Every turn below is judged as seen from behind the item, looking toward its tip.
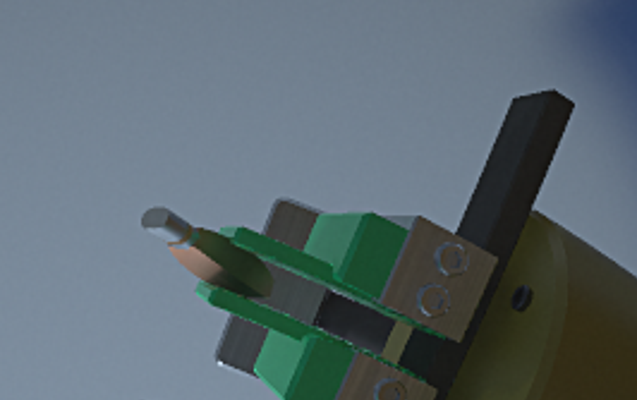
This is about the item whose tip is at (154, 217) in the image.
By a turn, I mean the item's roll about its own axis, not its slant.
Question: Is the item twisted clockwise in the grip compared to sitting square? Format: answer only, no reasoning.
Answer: yes
